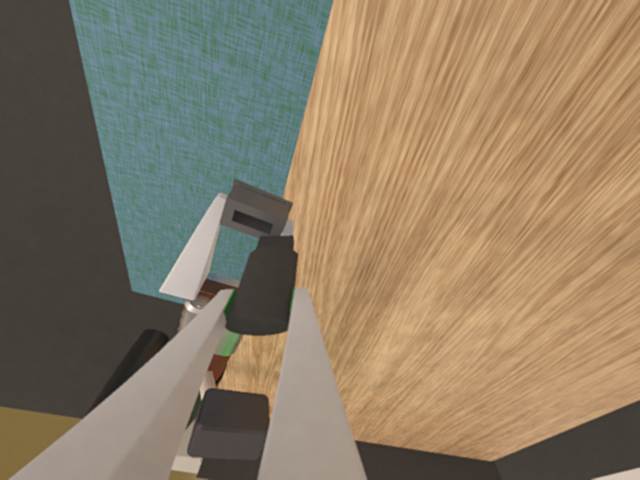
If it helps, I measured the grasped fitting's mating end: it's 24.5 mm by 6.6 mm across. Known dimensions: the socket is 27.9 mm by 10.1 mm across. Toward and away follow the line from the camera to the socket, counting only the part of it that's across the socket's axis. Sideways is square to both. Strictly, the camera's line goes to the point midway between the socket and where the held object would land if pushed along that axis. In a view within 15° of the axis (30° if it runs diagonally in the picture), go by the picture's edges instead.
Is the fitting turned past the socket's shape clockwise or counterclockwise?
counterclockwise
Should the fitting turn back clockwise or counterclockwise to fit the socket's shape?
clockwise
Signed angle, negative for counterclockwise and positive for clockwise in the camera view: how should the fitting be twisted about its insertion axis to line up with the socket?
28°
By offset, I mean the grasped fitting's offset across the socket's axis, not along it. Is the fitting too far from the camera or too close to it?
Too far from the camera, by 7.9 mm.
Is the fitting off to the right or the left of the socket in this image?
The right
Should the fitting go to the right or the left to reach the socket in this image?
The left
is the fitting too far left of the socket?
no
